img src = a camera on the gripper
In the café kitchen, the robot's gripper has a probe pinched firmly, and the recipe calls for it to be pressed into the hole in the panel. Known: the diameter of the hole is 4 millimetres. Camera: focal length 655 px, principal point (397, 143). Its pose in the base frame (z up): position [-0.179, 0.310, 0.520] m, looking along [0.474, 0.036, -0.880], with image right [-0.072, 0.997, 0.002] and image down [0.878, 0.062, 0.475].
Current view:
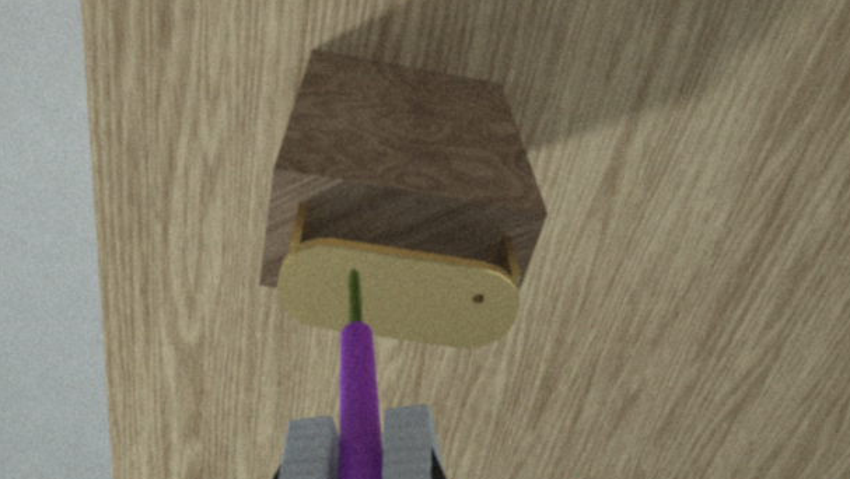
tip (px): (353, 268)
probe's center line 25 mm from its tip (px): (355, 307)
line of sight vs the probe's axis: 24°
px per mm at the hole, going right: 3.0
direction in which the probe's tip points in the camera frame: [-0.08, -0.23, 0.97]
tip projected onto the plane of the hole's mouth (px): (355, 252)

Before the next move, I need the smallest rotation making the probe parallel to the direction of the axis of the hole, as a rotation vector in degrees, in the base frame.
[3, 15, 0]

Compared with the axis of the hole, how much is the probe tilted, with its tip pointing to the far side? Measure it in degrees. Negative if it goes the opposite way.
15

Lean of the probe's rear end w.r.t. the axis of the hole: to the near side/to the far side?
near side

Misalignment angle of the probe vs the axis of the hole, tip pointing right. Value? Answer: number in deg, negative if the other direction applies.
-5

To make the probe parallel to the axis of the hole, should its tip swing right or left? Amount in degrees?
5° right

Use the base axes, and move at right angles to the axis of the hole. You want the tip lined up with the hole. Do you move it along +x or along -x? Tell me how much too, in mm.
16 mm +x

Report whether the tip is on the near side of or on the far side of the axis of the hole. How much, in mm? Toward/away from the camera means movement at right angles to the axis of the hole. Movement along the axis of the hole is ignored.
21 mm to the near side

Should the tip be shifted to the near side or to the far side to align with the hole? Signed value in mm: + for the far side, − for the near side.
21

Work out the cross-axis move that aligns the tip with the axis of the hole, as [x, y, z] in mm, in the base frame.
[16.2, 41.6, 0.0]

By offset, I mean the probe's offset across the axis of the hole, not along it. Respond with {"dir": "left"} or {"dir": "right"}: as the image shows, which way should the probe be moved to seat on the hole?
{"dir": "right"}

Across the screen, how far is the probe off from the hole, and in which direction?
39 mm to the left

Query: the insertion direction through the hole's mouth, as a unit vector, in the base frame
[0.00, 0.00, -1.00]
